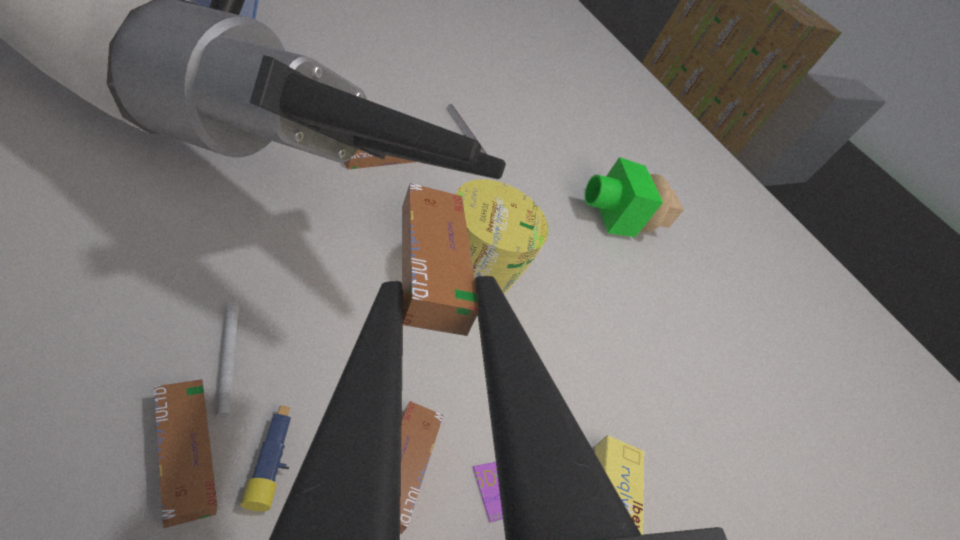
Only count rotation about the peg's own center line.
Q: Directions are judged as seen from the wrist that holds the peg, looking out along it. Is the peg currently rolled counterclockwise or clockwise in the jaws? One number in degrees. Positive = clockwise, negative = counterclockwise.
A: +20

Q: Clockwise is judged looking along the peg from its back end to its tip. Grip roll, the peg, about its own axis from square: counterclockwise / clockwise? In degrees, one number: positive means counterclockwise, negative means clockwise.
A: -20

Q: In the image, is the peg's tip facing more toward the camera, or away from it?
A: away

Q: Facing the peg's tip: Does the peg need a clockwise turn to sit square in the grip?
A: yes
